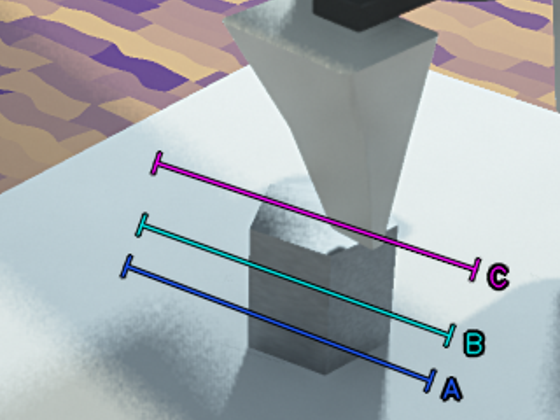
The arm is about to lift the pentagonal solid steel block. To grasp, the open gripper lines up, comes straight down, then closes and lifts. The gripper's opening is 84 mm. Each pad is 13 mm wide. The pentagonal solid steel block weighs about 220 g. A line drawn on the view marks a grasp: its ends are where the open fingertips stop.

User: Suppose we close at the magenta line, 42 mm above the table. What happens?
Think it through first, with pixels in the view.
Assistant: Open fingertips: (156, 163) and (475, 269)
Way in: clear.
Between the pads: nothing. They close 8 mm short of it.
Answer: The fingers miss it, and close on air.
